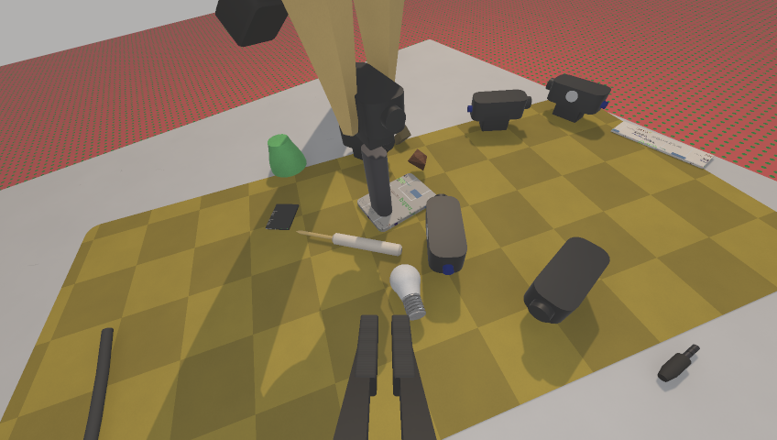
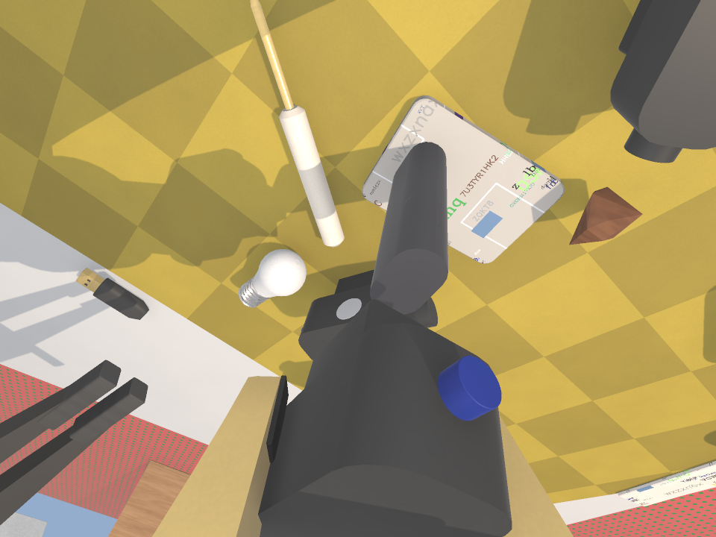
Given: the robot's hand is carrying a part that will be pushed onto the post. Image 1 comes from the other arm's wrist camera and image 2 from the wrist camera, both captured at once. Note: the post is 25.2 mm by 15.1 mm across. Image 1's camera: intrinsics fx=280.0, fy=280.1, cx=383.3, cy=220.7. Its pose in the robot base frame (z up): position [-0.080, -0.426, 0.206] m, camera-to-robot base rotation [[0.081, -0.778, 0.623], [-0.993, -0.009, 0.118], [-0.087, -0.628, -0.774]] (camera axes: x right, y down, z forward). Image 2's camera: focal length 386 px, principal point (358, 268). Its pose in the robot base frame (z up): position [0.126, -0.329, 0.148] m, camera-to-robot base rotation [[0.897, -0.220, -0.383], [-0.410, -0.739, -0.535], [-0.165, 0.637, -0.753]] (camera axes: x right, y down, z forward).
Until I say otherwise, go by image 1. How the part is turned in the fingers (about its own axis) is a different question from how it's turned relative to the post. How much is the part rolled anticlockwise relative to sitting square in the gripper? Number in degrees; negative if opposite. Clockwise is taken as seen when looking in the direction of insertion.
-30

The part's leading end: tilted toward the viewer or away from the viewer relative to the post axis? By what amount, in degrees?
0°

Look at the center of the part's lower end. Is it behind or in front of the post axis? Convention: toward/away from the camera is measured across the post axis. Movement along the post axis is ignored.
in front

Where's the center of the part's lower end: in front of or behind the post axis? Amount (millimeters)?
8 mm in front

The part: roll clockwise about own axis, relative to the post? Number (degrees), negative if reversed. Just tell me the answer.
3
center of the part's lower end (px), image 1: (372, 135)
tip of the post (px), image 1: (373, 150)
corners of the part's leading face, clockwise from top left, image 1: (351, 130), (374, 121), (395, 140), (370, 151)
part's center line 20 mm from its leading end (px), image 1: (369, 109)
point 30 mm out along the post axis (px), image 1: (368, 115)
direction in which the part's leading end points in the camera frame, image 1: [0.09, 0.63, 0.77]
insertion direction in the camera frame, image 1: [0.09, 0.63, 0.77]
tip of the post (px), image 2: (407, 284)
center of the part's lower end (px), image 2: (374, 349)
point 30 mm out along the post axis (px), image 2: (397, 381)
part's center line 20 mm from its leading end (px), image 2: (360, 429)
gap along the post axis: 19 mm
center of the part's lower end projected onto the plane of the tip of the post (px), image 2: (383, 296)
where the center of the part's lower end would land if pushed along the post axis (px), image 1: (375, 156)

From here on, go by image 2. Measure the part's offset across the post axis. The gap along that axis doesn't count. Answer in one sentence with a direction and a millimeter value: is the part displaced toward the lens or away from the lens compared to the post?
It is displaced 6 mm away from the lens.

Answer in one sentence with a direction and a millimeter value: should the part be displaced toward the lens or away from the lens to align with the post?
It should be displaced 6 mm toward the lens.
